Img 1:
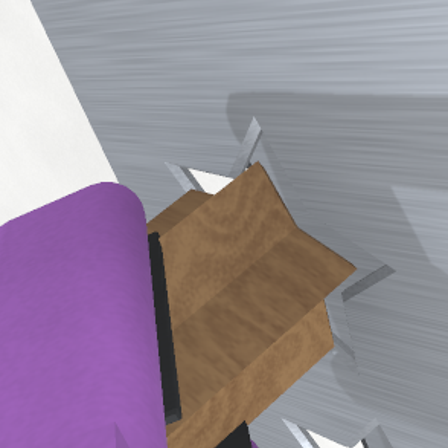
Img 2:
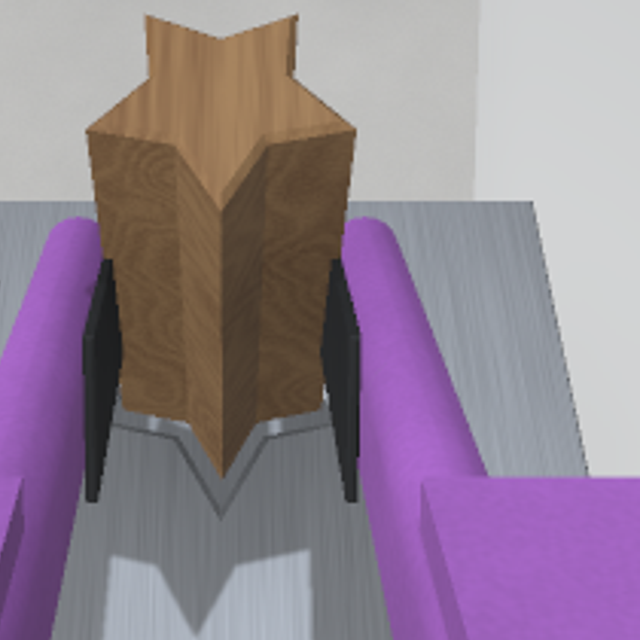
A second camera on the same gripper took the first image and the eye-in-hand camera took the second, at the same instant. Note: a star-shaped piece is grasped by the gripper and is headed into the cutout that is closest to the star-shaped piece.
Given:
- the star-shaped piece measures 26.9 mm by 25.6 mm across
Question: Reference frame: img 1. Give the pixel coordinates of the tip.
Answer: (278, 250)
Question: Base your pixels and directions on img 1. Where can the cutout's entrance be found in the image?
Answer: (276, 249)
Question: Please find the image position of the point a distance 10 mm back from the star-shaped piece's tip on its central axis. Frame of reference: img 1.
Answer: (221, 297)
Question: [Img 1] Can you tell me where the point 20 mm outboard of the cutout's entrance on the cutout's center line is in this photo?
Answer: (161, 346)
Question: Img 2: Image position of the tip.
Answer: (222, 382)
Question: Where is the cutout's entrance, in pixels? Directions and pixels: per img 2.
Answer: (221, 379)
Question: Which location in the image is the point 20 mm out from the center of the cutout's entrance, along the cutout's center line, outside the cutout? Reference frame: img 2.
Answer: (220, 305)
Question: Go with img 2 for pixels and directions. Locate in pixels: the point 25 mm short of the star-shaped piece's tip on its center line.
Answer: (221, 288)
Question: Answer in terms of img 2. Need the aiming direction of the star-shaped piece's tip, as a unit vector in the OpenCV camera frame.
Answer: [0.00, 0.68, 0.73]
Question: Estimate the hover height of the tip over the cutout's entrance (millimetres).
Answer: 0
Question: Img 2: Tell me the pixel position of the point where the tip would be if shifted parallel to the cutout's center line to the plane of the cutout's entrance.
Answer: (222, 383)
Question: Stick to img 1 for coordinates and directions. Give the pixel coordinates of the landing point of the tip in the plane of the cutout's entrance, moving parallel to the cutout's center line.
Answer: (279, 249)
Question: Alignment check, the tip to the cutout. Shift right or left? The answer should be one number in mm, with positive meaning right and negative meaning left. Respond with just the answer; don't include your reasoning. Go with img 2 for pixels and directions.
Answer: 0
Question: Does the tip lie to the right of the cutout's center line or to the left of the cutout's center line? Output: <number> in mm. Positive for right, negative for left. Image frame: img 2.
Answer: 0
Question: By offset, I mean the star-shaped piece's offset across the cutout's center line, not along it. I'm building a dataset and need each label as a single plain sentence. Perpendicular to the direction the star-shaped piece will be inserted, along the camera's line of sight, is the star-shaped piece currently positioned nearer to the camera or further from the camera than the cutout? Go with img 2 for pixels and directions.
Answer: It is positioned nearer to the camera.
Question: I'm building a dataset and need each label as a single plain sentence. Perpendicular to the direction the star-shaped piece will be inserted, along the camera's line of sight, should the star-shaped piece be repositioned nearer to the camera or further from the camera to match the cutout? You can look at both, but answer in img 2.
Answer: It should be repositioned further from the camera.
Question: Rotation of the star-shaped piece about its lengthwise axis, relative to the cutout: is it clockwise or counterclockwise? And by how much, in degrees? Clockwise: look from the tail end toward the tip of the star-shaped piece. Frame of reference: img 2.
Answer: 0.0 degrees
